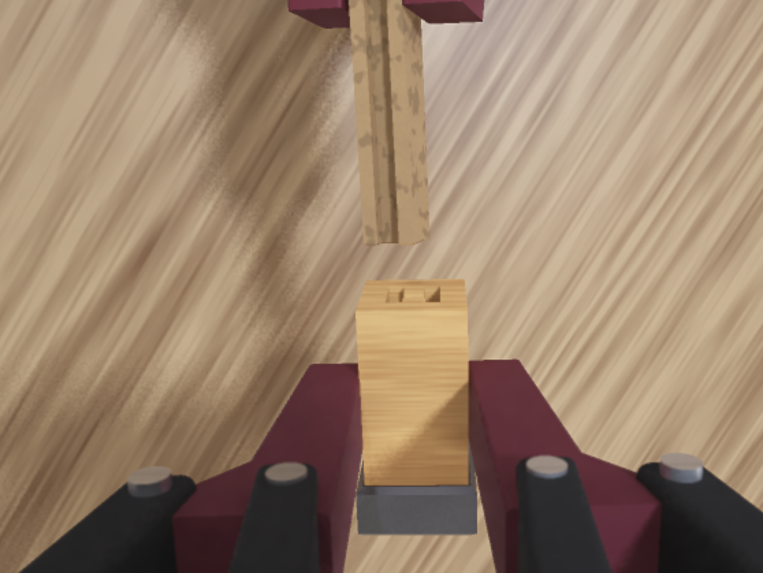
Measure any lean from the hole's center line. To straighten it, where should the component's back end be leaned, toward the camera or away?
It should be leaned toward the camera.

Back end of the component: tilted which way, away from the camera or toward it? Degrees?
Away from the camera, 6°

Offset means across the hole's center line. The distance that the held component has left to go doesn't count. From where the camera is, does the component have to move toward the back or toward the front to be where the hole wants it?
front

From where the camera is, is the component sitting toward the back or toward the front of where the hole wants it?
back

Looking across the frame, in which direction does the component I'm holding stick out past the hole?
To the left.
